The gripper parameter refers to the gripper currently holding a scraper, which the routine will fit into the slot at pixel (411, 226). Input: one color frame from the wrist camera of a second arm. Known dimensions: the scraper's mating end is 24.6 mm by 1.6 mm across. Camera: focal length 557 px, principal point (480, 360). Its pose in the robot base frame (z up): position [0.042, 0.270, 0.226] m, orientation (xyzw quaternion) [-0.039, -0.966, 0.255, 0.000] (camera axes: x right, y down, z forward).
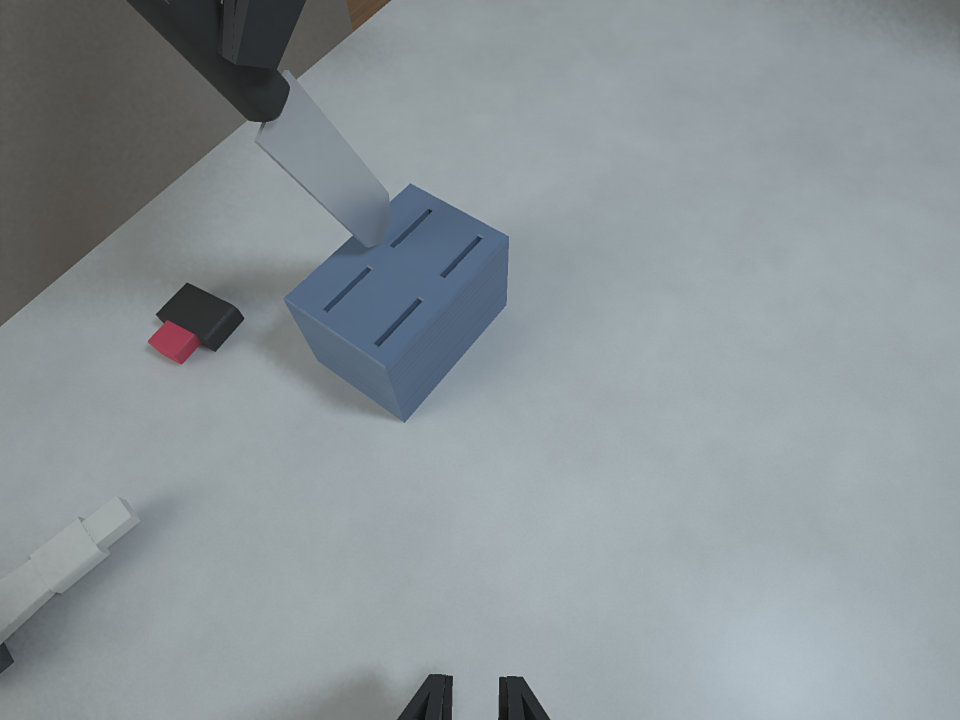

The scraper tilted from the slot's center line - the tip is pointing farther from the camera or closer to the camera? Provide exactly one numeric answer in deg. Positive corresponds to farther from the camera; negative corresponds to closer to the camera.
8.6
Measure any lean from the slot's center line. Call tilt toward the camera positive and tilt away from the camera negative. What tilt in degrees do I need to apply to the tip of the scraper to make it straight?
+8.6°
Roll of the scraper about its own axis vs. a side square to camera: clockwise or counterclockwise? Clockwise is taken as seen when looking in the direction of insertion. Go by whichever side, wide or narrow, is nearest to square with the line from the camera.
counterclockwise
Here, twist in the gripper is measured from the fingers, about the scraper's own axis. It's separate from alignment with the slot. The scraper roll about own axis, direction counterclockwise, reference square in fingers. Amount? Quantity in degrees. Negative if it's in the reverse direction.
20.0
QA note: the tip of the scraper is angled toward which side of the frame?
Right
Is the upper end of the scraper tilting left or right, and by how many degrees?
Left, 18.7 degrees
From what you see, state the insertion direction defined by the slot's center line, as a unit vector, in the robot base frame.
[0.00, 0.00, -1.00]
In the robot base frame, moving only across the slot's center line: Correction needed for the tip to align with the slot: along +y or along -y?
-y
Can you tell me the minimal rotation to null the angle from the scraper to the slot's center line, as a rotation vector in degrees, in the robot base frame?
[11, -17, 0]
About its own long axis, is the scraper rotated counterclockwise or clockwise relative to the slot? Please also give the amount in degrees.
16.7° counterclockwise
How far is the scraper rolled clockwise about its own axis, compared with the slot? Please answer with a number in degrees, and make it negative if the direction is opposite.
-16.7
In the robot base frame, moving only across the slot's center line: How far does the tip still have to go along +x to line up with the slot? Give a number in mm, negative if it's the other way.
-10.2
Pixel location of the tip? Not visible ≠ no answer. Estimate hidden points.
(386, 229)
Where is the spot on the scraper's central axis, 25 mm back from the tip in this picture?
(355, 196)
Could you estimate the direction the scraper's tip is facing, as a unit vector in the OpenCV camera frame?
[0.30, 0.27, 0.91]
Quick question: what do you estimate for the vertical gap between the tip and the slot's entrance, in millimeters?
2.6
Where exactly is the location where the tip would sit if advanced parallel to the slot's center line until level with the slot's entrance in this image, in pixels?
(387, 233)
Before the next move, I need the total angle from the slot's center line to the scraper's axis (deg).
20.5
